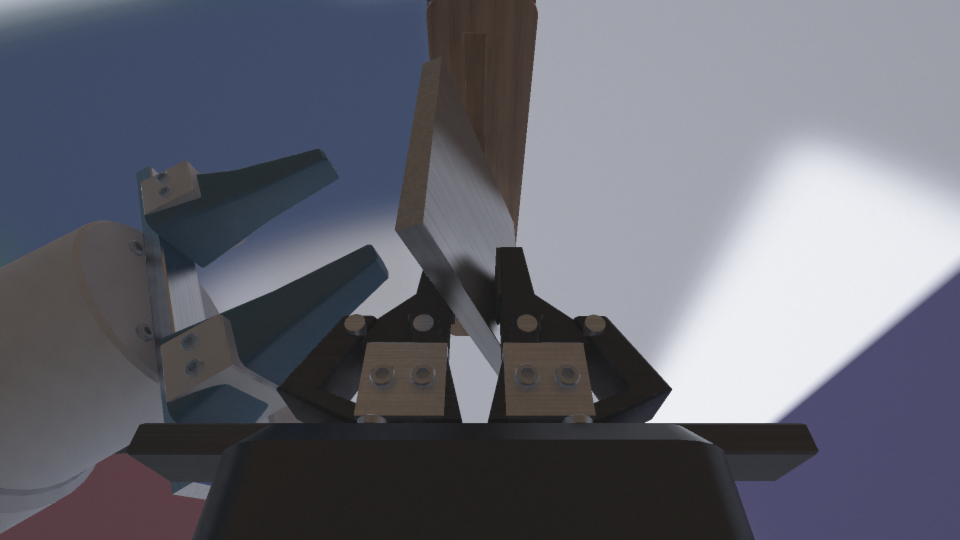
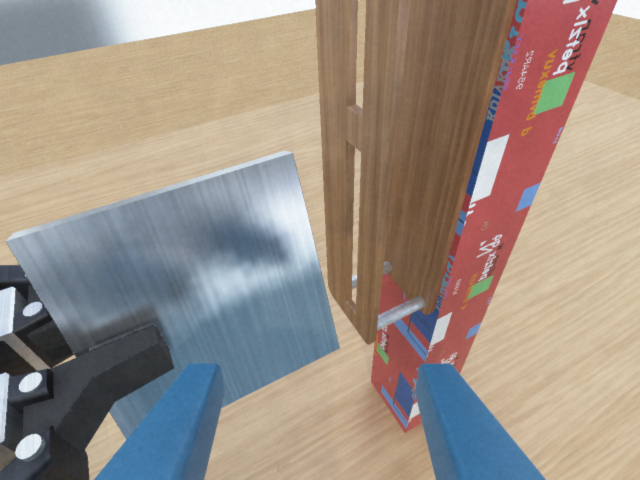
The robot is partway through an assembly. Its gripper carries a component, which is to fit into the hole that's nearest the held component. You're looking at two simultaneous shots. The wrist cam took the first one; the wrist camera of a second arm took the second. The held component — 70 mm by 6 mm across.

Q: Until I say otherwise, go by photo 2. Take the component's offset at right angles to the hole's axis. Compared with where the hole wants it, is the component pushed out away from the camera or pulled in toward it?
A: Pushed out
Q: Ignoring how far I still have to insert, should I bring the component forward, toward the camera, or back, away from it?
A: I should bring it forward.
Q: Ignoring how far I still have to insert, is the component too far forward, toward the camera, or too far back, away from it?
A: It's too far back.
